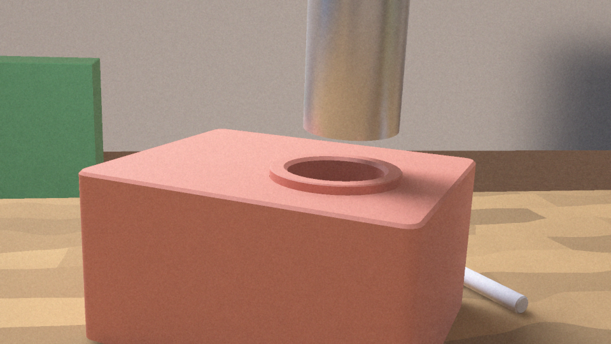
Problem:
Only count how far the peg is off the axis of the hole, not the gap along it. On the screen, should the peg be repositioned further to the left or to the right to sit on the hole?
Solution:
It should be repositioned further to the left.
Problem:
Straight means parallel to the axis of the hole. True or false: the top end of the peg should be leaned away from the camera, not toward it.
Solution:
True
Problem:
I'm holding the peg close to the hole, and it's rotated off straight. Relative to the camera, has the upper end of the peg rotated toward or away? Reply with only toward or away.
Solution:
toward
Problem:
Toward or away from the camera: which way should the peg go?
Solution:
Toward the camera
